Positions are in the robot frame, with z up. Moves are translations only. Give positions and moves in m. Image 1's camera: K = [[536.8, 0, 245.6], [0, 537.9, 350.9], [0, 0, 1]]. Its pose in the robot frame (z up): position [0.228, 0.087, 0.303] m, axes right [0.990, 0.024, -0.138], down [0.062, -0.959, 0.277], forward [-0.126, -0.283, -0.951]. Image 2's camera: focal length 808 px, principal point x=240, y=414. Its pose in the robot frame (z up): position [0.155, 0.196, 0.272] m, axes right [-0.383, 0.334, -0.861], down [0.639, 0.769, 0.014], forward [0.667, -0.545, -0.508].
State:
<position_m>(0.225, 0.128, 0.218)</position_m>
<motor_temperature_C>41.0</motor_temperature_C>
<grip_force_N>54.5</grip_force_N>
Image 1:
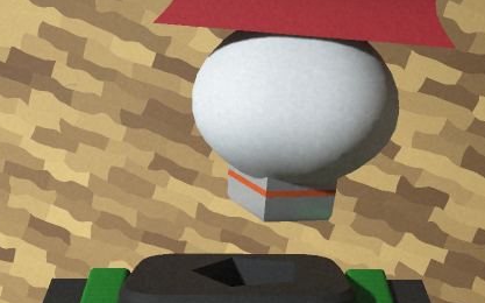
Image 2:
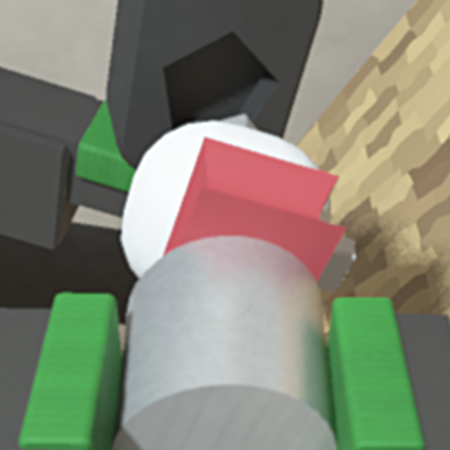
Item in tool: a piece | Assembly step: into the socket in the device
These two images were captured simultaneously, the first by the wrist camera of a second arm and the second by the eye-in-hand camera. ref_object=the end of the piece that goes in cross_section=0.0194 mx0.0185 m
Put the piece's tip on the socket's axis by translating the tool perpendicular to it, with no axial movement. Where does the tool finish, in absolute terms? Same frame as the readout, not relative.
(0.219, 0.128, 0.219)
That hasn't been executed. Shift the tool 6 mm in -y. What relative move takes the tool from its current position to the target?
(0.000, -0.006, 0.000)
